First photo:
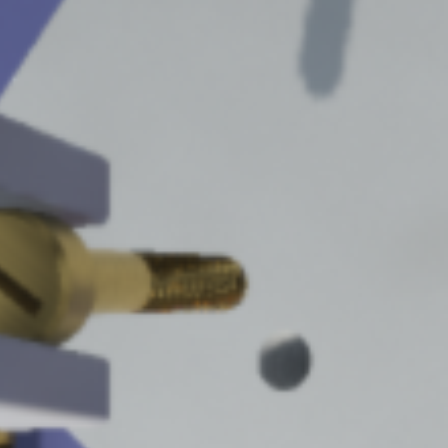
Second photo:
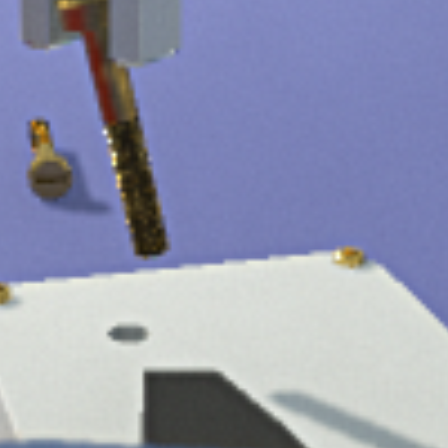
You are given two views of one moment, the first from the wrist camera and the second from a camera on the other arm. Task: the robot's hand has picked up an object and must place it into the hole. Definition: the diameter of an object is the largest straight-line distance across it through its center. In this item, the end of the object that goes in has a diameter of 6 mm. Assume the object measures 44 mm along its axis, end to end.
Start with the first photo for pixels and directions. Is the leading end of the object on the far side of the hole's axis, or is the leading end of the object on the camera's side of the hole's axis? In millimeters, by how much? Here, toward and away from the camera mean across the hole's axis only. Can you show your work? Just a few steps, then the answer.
The first photo: tip at (222, 283), hole at (284, 361)
The second photo: tip at (152, 251), hole at (128, 333)
Let g be the gap along the axis, d the offset away from the first photo's camera, and s the offset downward in the first photo
s ≈ -6.4 mm
In the first photo it looks 8.0 mm out along the axis: 0.5 g + 0.86 d + 0.03 s = 8.0
In the second photo it looks 13.1 mm out along the axis: 0.9 g + 0.27 d + 0.34 s = 13.1
Solving: g = 17.1 mm, d = -0.4 mm
Final answer: camera's side, 0.4 mm
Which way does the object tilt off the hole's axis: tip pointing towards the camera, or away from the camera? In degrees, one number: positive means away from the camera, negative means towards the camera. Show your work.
If it were straight, the object would be seen about 33° from end-on
It's seen about 23° from end-on
Its tail end leans 33 - 23 = 10° towards the camera, so its tip points away from the camera
Final answer: 10
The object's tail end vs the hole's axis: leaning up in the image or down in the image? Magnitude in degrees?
down, 7°
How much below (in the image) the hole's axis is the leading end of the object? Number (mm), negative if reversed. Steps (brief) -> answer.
Tip at (222, 283), hole at (284, 361)
Gap along the axis ≈ 17.1 mm
Pushed straight in, it lands at (301, 309)
Its miss has a component of 54.9 px up in the image
Scale that way ≈ 8.61 px/mm
Offset = 54.9 / 8.61 = 6.4 mm
Final answer: -6.4
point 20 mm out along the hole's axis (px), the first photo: (188, 336)
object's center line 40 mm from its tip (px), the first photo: (24, 280)
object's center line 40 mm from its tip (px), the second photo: (95, 12)
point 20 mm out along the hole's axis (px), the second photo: (129, 221)
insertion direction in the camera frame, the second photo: [0.01, 0.94, 0.34]
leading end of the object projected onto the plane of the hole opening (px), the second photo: (150, 347)
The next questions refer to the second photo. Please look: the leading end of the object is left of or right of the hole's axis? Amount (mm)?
right, 3.6 mm
